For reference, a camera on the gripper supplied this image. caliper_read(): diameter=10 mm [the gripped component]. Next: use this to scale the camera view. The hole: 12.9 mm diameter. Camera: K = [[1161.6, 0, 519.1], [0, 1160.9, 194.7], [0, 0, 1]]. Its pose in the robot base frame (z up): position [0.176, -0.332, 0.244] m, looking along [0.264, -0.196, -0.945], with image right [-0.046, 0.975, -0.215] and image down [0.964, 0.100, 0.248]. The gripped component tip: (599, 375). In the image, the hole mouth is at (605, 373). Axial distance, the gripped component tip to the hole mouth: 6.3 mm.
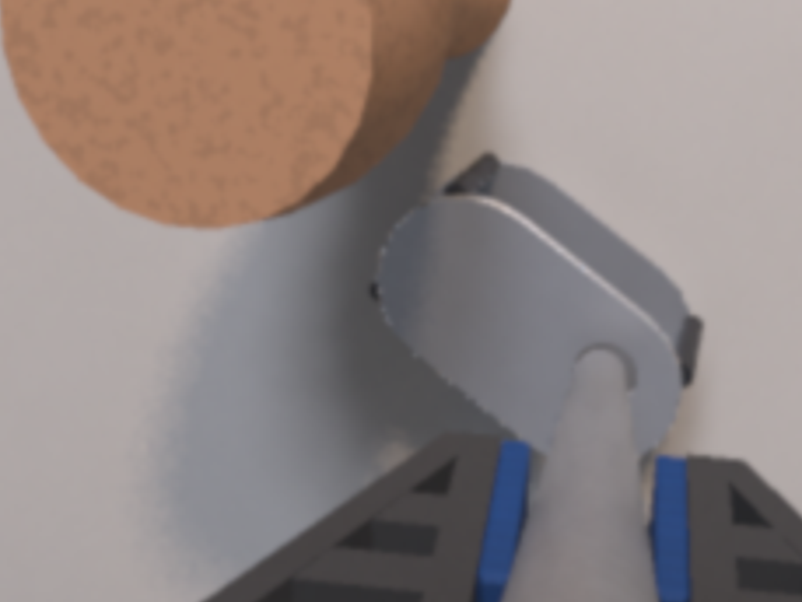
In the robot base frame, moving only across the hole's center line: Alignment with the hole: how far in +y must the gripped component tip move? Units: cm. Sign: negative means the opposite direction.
0.04

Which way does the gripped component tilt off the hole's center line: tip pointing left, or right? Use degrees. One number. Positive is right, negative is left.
-2

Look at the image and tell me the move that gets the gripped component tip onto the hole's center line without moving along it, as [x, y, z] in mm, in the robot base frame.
[2.2, 0.4, 0.0]

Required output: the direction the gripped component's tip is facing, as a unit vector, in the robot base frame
[0.31, -0.12, -0.94]

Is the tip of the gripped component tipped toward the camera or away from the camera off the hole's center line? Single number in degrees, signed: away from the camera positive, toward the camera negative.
19

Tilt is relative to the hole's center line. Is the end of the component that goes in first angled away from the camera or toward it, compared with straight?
away

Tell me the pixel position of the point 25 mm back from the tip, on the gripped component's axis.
(598, 390)

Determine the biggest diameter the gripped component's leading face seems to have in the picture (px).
52 px

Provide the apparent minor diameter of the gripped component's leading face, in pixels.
51 px

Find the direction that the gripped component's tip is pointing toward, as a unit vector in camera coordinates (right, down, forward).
[0.08, 0.05, 1.00]

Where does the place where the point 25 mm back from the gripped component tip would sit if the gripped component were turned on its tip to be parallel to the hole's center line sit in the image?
(577, 433)

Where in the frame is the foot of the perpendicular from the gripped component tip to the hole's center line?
(600, 386)

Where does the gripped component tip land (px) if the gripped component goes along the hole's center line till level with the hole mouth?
(604, 363)
